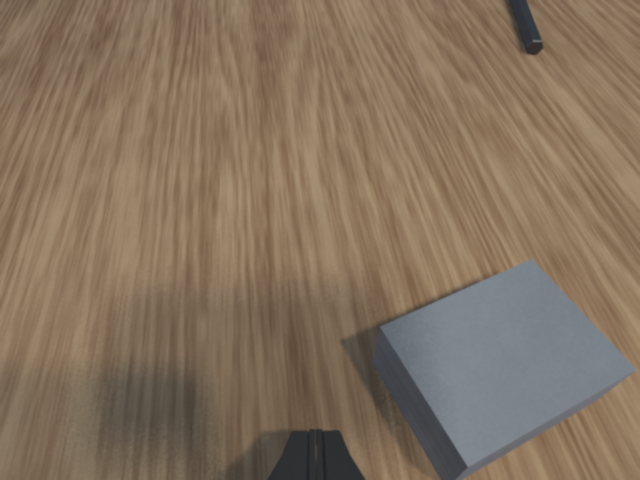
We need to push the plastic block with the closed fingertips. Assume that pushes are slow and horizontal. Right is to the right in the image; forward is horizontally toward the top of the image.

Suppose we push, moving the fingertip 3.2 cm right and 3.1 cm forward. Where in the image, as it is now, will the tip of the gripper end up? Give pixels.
(435, 329)

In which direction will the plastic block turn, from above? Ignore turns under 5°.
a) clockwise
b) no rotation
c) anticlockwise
a

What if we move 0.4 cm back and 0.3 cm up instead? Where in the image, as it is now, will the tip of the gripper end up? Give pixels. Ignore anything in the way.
(315, 466)

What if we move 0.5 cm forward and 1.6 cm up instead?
(315, 406)
